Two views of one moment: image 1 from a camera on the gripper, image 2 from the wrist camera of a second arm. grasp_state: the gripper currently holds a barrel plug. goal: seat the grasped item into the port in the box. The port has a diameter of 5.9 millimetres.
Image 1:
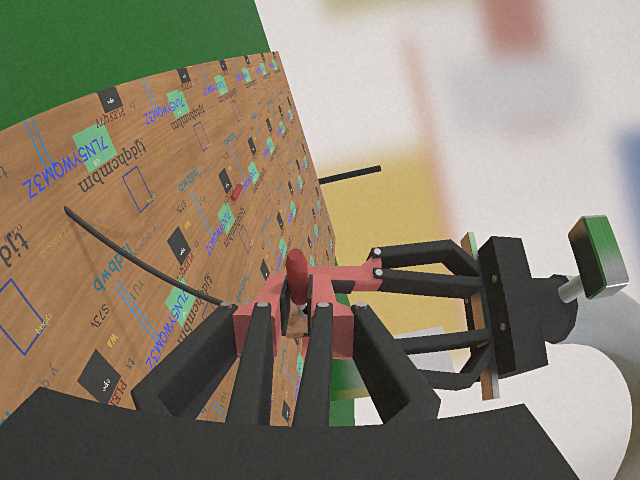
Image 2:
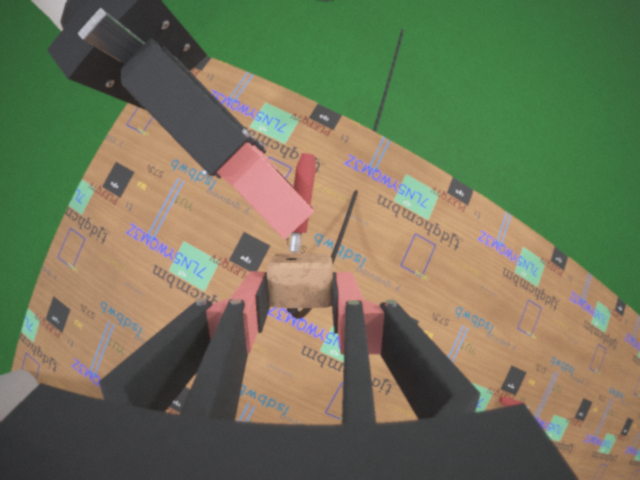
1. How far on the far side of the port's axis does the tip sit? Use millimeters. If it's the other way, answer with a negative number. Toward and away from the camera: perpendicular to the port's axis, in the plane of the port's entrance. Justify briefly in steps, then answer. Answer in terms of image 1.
Image 1: tip at (301, 306), port at (307, 309)
Image 2: tip at (294, 251), port at (291, 259)
Let g be the gap along the axis, d the offset away from image 1's camera, and s the offset to the right in image 1
s ≈ -3.6 mm
In image 1 it looks 2.6 mm out along the axis: 0.31 g + 0.95 d + 0.03 s = 2.6
In image 2 it looks 3.8 mm out along the axis: 0.98 g + 0.02 d - 0.22 s = 3.8
Solving: g = 3.0 mm, d = 1.9 mm
Answer: +1.9

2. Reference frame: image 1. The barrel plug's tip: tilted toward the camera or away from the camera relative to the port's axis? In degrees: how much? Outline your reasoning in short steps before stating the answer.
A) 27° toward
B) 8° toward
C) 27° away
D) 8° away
Tip at (301, 306)
50 mm back along its center line: (295, 255)
If it were straight, that would be at (295, 270)
The difference has a component of 14.8 px away from the camera
At about 2.03 px/mm, that's 14.8 / 2.03 = 7.3 mm
Its rear end leans asin(7.3 / 50) = 8° that way, so its tip points toward the camera
Answer: B

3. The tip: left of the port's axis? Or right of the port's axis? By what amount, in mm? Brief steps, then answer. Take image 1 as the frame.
Tip at (301, 306), port at (307, 309)
Gap along the axis ≈ 3.1 mm
Pushed straight in, it lands at (301, 307)
Its miss has a component of 6.3 px left
Scale that way ≈ 1.72 px/mm
Offset = 6.3 / 1.72 = 3.7 mm
Answer: 3.7 mm left
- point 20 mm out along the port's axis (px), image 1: (306, 298)
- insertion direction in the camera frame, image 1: [0.00, 0.49, 0.87]
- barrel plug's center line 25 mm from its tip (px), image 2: (300, 204)
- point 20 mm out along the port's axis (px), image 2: (290, 220)
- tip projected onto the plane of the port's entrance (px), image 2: (294, 257)

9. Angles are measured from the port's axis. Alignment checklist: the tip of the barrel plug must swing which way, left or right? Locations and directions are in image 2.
right

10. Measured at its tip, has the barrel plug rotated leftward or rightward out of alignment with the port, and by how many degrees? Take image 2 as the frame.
Leftward, 8°
